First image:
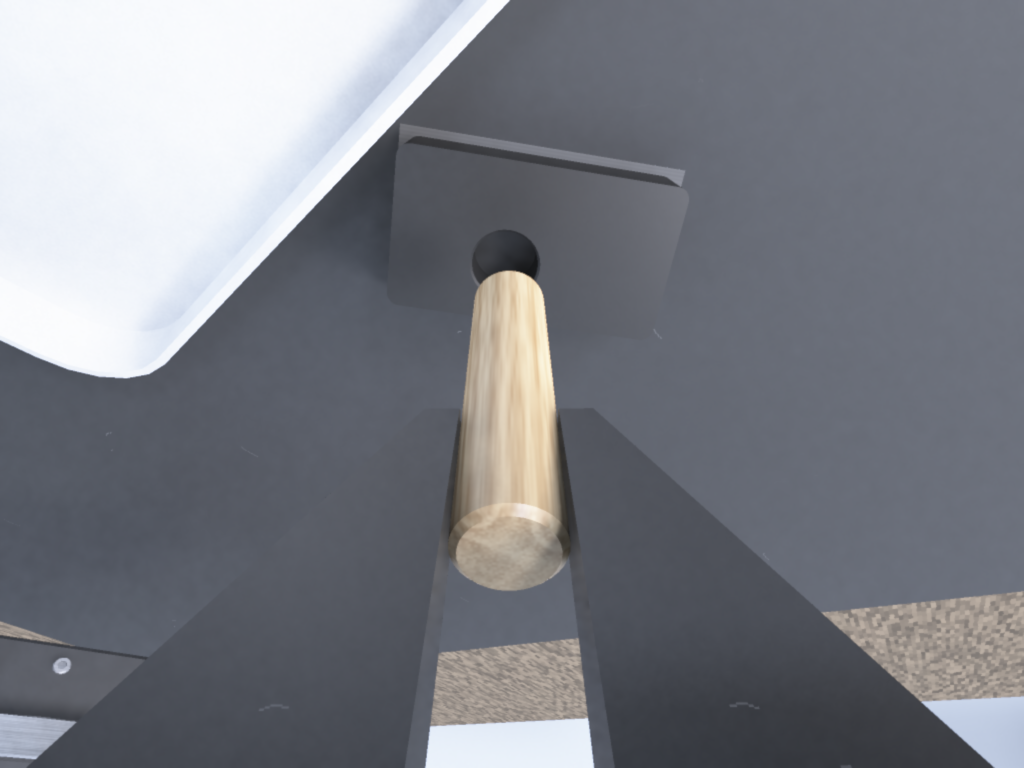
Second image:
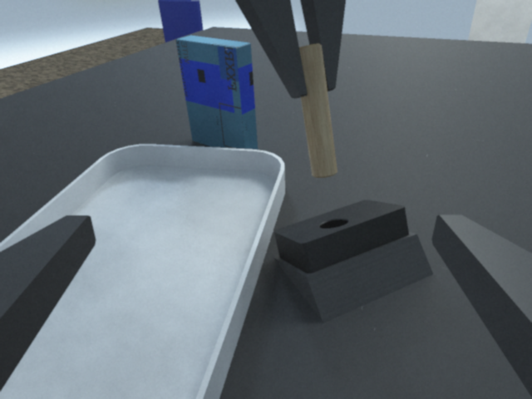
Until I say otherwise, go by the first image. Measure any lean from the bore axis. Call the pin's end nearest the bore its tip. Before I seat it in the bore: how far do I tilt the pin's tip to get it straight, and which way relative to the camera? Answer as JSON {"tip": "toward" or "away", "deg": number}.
{"tip": "away", "deg": 5}

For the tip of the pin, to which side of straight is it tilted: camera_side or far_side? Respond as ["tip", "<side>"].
["tip", "camera_side"]

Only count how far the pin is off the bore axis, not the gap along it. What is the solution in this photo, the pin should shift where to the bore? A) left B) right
A

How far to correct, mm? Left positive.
0.9 mm

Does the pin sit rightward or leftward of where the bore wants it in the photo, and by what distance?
Rightward, 0.9 mm
